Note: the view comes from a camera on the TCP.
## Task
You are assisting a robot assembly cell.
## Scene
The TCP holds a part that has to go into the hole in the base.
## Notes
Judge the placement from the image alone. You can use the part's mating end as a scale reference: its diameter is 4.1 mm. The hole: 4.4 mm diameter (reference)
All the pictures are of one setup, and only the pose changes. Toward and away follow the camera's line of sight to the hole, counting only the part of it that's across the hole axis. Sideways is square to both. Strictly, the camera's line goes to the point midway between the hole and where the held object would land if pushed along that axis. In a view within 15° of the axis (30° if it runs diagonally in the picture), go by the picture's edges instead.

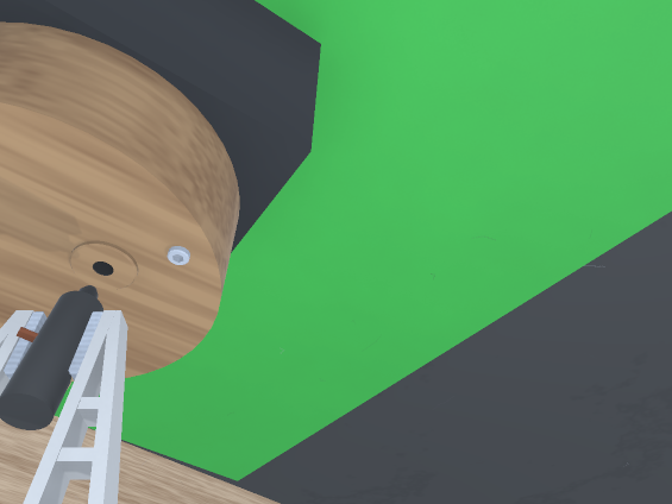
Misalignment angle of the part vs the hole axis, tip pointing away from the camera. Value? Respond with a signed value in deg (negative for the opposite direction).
9

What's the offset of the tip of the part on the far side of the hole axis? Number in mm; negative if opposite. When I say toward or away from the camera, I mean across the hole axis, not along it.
-1

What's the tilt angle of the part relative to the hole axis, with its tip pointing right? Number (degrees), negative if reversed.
3
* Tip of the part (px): [90, 289]
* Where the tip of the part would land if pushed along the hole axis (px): [102, 264]
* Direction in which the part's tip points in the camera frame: [-0.03, -0.55, 0.84]

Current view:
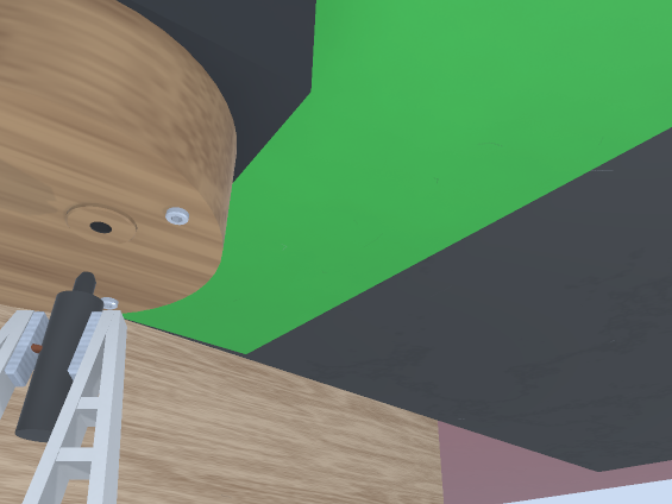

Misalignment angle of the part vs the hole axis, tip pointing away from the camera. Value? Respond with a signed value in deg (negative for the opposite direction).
0

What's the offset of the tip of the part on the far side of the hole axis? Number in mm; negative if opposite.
0

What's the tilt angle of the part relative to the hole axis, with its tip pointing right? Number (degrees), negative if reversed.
0
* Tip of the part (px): [87, 274]
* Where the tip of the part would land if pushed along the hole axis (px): [100, 227]
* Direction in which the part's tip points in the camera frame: [0.00, -0.84, 0.54]

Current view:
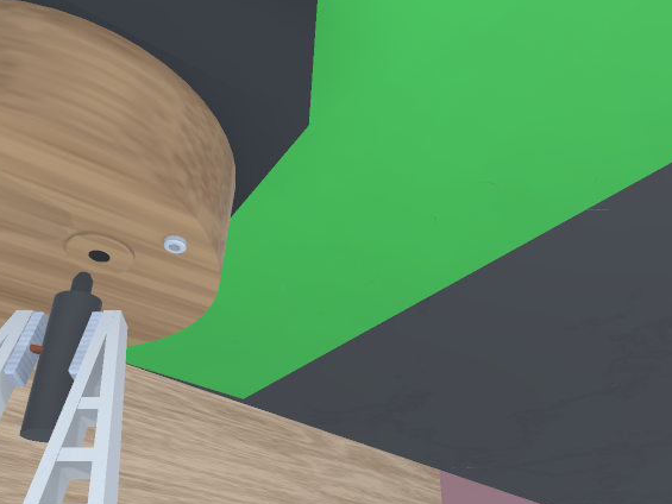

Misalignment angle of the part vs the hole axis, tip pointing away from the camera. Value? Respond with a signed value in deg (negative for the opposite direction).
-2

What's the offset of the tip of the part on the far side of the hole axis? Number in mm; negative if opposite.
-3

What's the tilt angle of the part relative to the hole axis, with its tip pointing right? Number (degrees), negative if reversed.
-5
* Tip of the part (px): [84, 274]
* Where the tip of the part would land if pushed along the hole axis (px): [93, 246]
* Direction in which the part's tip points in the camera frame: [-0.05, -0.84, 0.55]

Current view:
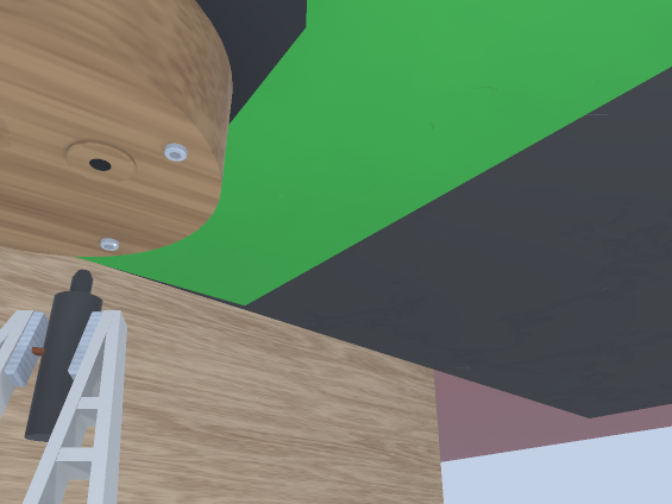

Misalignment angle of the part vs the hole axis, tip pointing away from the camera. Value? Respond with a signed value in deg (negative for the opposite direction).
-1

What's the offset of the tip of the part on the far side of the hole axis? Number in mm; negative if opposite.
3

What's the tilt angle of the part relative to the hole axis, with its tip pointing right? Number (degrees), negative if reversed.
-2
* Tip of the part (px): [84, 271]
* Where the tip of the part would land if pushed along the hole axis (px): [106, 174]
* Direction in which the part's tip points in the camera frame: [-0.04, -0.88, 0.46]

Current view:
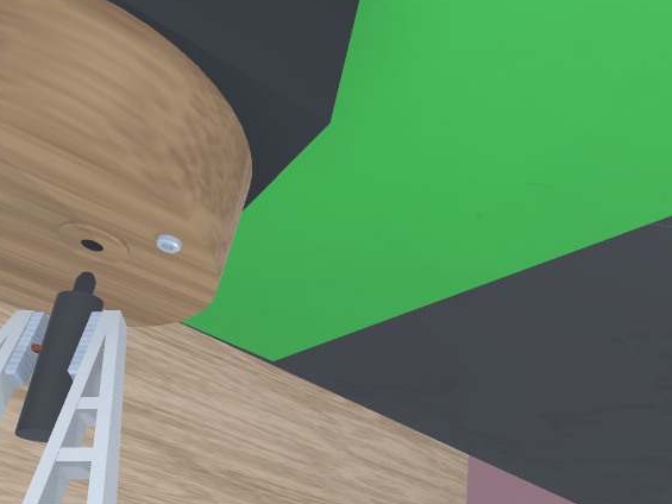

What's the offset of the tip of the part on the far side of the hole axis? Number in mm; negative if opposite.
3

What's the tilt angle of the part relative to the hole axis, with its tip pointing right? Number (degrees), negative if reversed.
-8
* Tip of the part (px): [87, 274]
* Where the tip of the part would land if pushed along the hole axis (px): [97, 253]
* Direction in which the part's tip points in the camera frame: [0.00, -0.84, 0.54]

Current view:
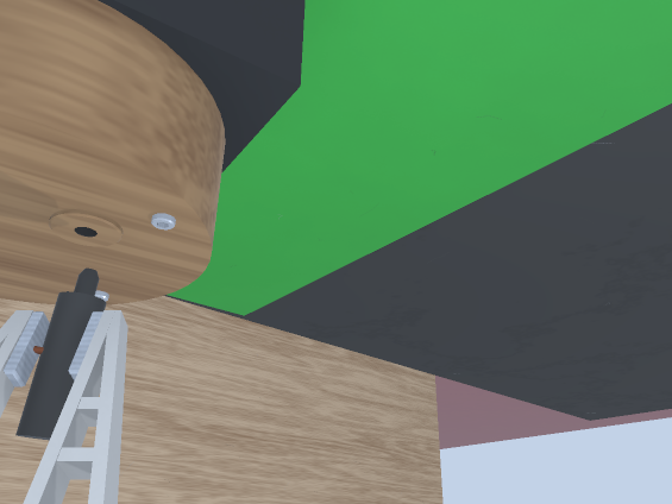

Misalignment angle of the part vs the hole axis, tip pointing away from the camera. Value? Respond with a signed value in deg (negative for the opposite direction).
-6

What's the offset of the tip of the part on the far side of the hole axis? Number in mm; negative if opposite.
-2

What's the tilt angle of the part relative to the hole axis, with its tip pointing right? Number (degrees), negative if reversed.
3
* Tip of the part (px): [91, 270]
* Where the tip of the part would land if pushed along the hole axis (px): [99, 230]
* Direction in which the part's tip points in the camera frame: [0.09, -0.91, 0.40]

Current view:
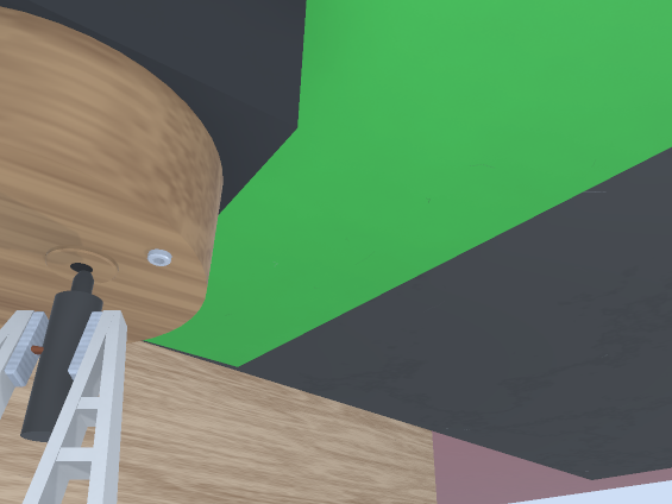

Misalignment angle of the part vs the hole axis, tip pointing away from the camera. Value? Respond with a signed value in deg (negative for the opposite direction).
-1

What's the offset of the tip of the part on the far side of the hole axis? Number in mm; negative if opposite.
-4

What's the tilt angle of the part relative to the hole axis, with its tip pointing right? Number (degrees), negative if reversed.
-3
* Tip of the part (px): [85, 273]
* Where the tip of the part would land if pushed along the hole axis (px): [88, 261]
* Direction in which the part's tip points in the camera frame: [-0.03, -0.86, 0.51]

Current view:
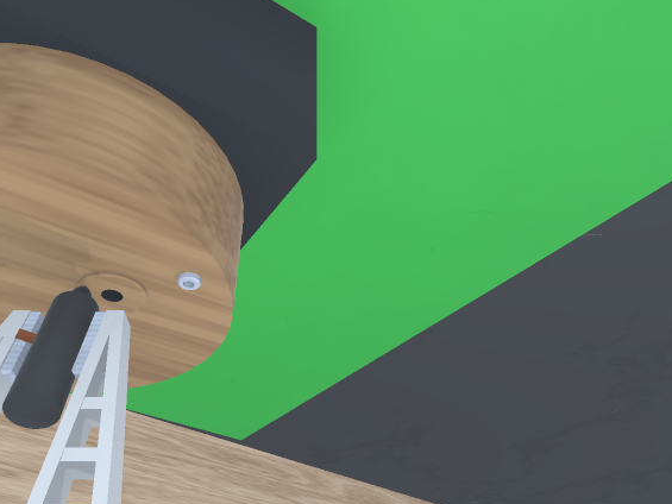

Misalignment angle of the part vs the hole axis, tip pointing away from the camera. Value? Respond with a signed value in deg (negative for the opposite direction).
17

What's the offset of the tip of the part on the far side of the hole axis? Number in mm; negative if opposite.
-1

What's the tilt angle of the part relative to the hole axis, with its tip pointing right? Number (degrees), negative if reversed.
3
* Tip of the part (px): [83, 290]
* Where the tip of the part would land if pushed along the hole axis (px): [84, 286]
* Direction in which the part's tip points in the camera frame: [-0.12, -0.53, 0.84]
